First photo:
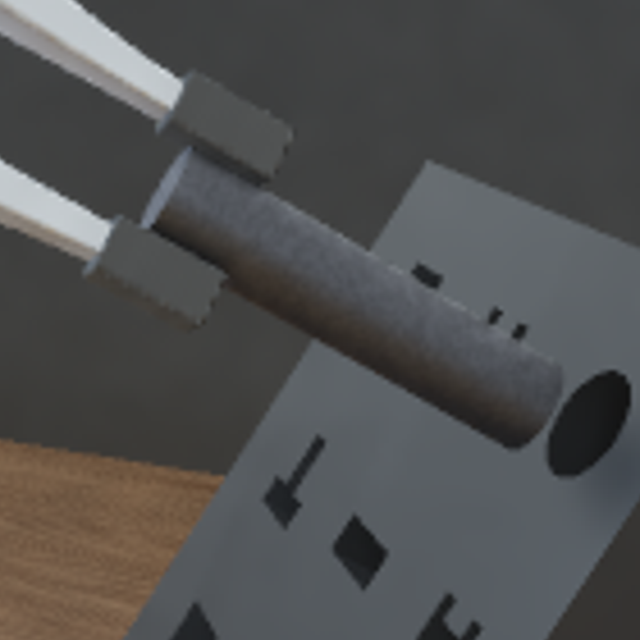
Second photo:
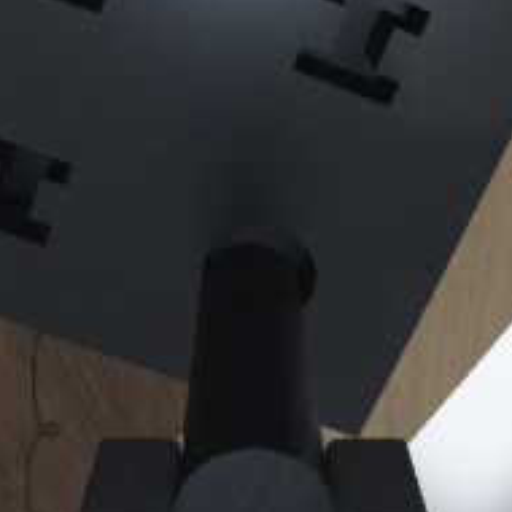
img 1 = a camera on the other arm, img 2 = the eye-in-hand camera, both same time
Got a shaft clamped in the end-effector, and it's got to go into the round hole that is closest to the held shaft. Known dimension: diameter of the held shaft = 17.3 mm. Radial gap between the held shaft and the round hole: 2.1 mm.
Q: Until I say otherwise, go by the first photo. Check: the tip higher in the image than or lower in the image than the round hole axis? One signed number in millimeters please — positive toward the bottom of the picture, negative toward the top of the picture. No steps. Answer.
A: 2.5

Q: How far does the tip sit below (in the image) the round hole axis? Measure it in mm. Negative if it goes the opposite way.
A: 2.5

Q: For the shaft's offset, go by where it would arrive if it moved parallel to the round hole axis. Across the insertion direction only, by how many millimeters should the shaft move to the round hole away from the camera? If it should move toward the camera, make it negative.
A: -1.5 mm

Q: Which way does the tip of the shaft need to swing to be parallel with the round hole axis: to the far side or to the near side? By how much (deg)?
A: far side, 6°

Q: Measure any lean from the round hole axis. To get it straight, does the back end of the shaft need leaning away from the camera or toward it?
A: Toward the camera

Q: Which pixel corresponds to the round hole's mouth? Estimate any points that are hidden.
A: (587, 424)

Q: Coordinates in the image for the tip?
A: (533, 407)

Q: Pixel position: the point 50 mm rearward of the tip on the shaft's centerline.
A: (292, 266)

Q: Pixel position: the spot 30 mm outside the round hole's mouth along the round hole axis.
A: (457, 341)

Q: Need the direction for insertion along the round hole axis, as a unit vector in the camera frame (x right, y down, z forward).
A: [0.80, 0.47, 0.38]

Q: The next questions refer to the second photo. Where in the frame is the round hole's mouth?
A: (259, 277)

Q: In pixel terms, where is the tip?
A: (248, 289)

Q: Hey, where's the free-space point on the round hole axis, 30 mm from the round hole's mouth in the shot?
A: (260, 357)

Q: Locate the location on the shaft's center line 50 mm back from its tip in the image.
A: (251, 417)

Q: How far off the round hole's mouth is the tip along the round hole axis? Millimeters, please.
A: 10.0 mm

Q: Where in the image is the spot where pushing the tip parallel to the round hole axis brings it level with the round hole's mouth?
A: (249, 266)

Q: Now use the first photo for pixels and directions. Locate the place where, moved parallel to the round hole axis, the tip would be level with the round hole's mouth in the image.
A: (576, 433)
